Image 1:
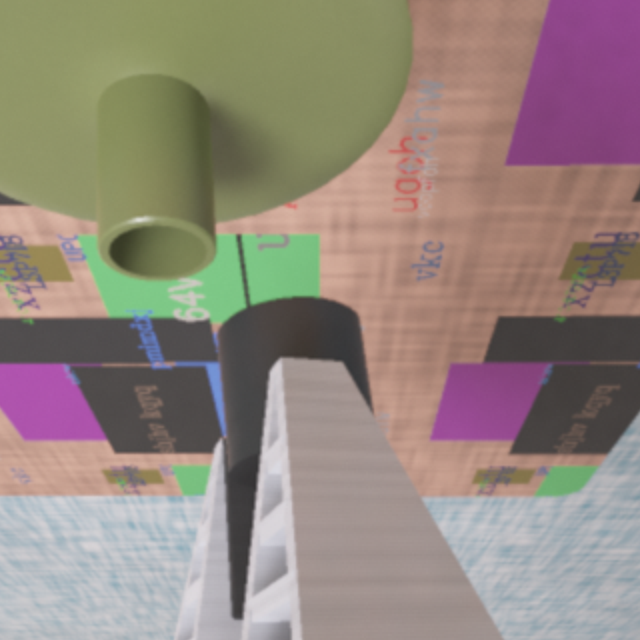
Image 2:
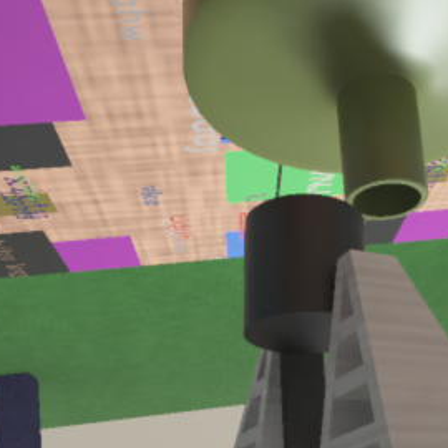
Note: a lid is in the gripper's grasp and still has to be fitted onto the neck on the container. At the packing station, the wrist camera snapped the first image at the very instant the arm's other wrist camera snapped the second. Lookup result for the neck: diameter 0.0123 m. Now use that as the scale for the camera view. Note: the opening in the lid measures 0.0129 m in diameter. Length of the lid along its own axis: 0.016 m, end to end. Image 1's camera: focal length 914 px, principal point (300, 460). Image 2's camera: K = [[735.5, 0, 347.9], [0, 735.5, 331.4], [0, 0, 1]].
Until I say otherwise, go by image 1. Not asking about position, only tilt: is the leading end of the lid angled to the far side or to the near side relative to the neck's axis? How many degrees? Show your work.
If it were straight, the lid would be seen about 64° from end-on
It's seen about 65° from end-on
Its tail end leans 65 - 64 = 1° to the far side, so its leading end points to the near side
Answer: 1° to the near side
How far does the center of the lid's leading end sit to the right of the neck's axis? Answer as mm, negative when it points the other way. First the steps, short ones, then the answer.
Leading end at (288, 329), neck at (158, 252)
Gap along the axis ≈ 6.7 mm
Pushed straight on, it lands at (284, 274)
Its miss has a component of 124.5 px right
Scale that way ≈ 9.39 px/mm
Offset = 124.5 / 9.39 = 13.3 mm
Answer: 13.3
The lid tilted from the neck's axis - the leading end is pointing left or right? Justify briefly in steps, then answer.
Leading end at (288, 329)
10 mm back along its center line: (299, 416)
If it were straight, that would be at (295, 415)
The difference has a component of 3.9 px right
At about 9.55 px/mm, that's 3.9 / 9.55 = 0.4 mm
Its tail end leans asin(0.4 / 10) = 2° that way, so its leading end points left
Answer: left
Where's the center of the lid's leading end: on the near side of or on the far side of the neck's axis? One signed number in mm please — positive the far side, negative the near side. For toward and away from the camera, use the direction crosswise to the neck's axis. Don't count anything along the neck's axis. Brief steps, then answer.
Image 1: leading end at (288, 329), neck at (158, 252)
Image 2: leading end at (304, 222), neck at (386, 200)
Let g be the gap along the axis, d the offset away from image 1's camera, and s the offset to the right in image 1
s ≈ 13.3 mm
In image 1 it looks 8.0 mm out along the axis: 0.85 g + 0.52 d - 0.04 s = 8.0
In image 2 it looks 1.6 mm out along the axis: 0.88 g - 0.45 d - 0.14 s = 1.6
Solving: g = 6.7 mm, d = 5.4 mm
Answer: 5.4
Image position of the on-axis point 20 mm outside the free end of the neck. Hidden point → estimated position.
(163, 434)
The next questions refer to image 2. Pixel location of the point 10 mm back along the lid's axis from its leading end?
(305, 292)
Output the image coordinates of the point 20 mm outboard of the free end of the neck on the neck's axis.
(400, 331)
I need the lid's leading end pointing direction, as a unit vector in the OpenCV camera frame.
[-0.04, -0.94, 0.34]
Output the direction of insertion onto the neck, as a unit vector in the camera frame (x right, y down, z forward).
[-0.08, -0.95, 0.31]
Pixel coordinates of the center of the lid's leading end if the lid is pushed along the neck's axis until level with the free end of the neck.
(301, 177)
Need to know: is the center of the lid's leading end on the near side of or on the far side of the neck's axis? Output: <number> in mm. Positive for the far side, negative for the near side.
-8.5
